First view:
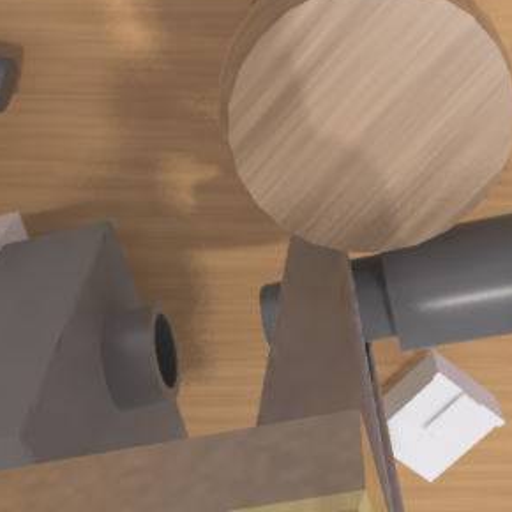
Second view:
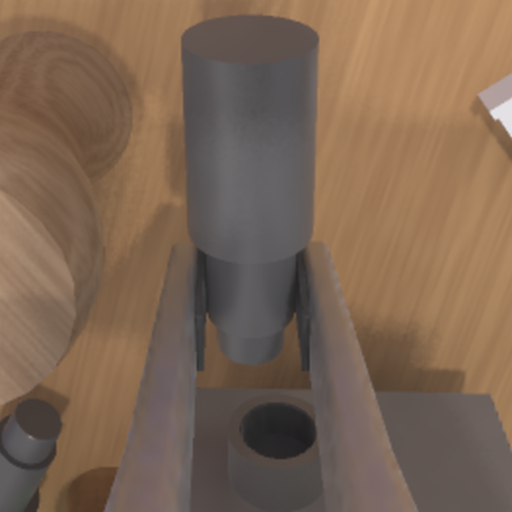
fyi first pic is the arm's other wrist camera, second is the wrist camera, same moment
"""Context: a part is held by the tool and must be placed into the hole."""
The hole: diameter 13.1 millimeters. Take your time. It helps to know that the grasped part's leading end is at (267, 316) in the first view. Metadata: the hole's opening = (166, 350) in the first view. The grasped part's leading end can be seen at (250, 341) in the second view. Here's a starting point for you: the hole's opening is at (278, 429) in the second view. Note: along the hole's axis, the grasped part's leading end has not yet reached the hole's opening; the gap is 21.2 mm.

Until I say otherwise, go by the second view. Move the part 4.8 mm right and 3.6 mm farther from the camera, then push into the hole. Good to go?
Not yet. Tilt the part's rear end 3° farther from the camera, pivoting on its tip. Then make that move, and slide it straight in.

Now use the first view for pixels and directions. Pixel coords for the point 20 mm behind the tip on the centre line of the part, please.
(375, 297)

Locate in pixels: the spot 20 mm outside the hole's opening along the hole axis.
(267, 327)

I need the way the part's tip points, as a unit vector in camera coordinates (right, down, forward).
[-0.97, 0.21, 0.12]

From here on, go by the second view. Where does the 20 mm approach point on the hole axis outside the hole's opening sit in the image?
(278, 334)

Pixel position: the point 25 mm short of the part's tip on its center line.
(250, 214)

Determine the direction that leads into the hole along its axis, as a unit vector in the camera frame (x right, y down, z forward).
[0.02, 0.95, 0.30]

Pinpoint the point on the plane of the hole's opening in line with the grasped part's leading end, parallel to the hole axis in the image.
(251, 443)

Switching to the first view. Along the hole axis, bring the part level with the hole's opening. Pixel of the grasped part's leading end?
(155, 341)

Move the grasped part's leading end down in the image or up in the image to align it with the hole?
Down

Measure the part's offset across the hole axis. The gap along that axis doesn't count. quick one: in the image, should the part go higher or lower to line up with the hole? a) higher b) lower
b

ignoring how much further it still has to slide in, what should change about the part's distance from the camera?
make it farther

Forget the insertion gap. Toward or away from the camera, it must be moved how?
Away from the camera

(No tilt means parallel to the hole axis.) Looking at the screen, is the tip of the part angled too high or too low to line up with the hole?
Too high
